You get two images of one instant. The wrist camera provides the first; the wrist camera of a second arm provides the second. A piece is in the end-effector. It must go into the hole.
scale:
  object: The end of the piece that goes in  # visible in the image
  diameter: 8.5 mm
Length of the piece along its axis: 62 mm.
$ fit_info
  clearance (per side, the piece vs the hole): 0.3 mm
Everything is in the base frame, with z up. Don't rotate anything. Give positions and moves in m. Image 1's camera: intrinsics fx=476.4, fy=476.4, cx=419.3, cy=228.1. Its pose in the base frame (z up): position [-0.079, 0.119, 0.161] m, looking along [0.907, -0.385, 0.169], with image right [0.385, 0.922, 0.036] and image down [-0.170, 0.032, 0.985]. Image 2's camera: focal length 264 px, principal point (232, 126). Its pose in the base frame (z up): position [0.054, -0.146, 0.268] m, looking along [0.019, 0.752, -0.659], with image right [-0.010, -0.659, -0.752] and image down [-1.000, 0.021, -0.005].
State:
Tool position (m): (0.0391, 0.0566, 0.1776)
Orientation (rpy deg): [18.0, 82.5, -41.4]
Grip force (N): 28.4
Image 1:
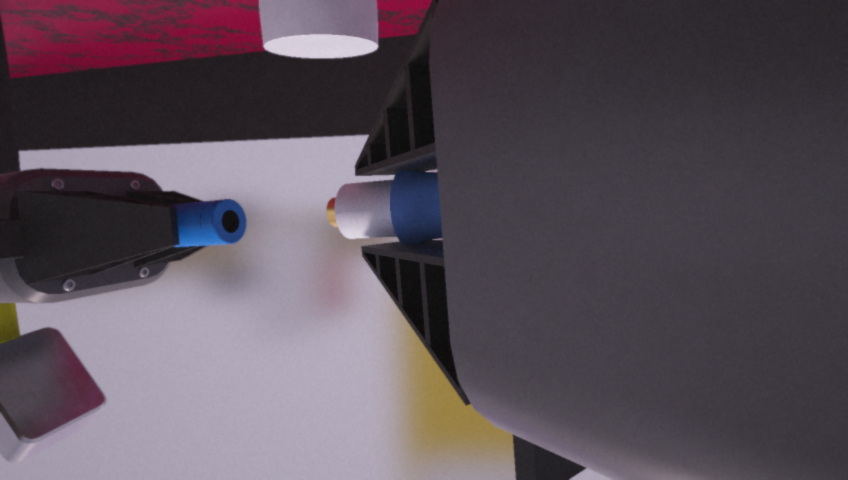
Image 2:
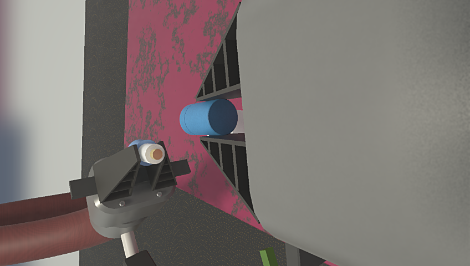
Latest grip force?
28.4 N

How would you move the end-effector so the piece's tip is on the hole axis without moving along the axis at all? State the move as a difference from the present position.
(0.0238, 0.0002, 0.0027)
